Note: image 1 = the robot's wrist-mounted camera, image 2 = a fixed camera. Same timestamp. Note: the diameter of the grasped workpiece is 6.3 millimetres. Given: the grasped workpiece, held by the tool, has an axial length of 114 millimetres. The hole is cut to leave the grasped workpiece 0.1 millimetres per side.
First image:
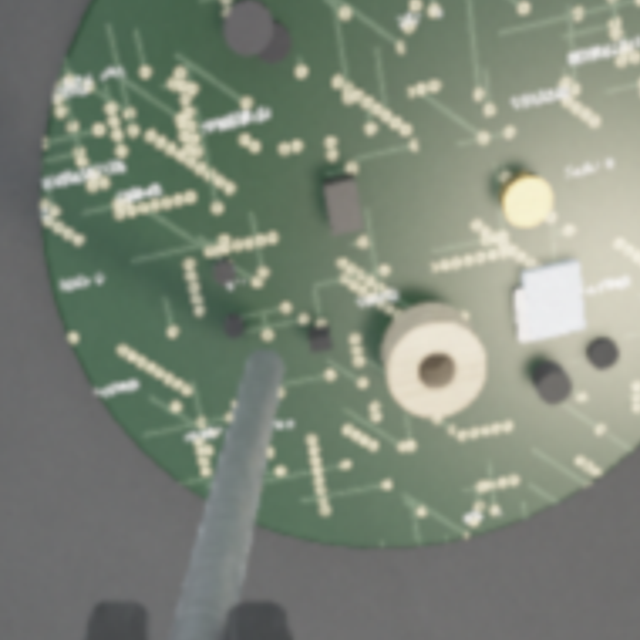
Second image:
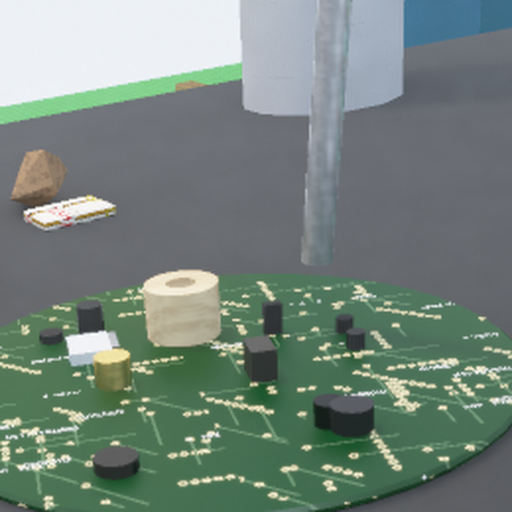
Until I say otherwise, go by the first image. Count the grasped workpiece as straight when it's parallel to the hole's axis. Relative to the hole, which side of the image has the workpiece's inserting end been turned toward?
Right

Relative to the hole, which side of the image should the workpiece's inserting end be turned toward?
Left

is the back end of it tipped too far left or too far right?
left

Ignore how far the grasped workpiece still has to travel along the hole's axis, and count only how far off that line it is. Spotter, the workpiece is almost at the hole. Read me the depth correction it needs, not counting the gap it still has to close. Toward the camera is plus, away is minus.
-8 mm

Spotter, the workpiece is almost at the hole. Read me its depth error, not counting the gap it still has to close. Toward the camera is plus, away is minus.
+8 mm

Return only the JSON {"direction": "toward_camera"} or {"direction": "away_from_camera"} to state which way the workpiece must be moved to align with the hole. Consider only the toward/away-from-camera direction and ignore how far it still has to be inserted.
{"direction": "away_from_camera"}

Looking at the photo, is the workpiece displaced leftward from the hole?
Yes
